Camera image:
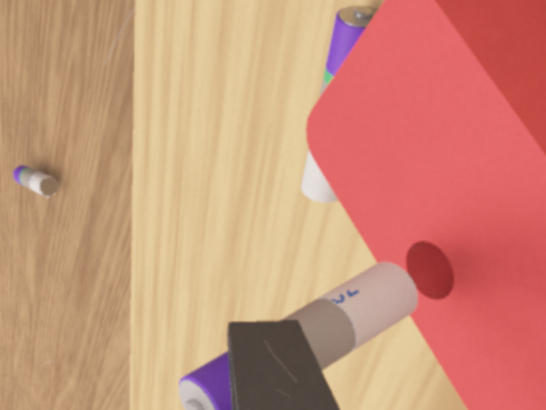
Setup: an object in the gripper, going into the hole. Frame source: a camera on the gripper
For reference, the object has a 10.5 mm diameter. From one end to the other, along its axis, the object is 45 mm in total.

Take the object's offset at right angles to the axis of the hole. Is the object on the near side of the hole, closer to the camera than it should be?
Yes

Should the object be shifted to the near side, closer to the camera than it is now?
No

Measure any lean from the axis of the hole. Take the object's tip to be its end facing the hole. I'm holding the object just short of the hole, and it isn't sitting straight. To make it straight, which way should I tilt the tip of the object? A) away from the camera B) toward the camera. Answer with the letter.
B

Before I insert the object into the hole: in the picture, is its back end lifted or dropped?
Dropped

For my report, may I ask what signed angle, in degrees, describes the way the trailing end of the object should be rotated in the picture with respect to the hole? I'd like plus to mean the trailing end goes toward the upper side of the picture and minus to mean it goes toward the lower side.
+6°

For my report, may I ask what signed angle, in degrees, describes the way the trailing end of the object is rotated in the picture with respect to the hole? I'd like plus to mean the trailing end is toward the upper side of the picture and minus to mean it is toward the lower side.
-6°
